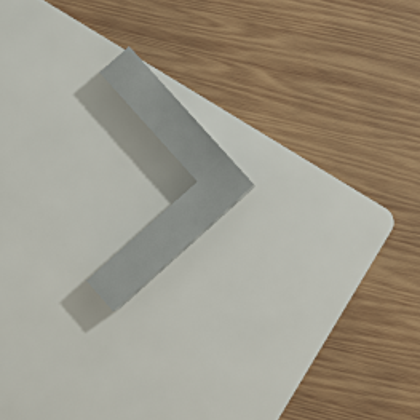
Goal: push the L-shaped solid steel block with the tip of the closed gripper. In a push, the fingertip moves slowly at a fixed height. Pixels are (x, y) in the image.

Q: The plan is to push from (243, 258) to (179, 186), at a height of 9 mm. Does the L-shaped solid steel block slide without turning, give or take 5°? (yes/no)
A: yes
